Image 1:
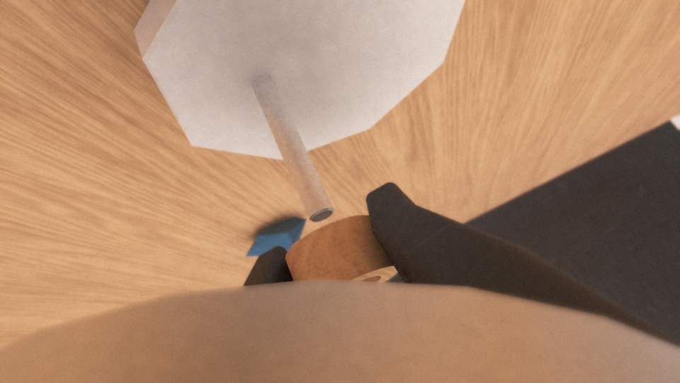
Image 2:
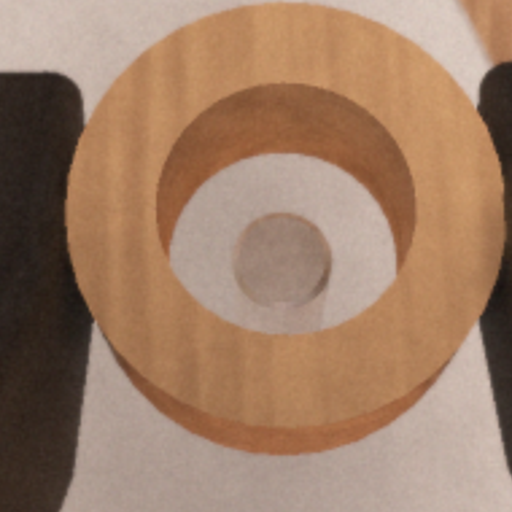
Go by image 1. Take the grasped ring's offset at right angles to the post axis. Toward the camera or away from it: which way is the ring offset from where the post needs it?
Toward
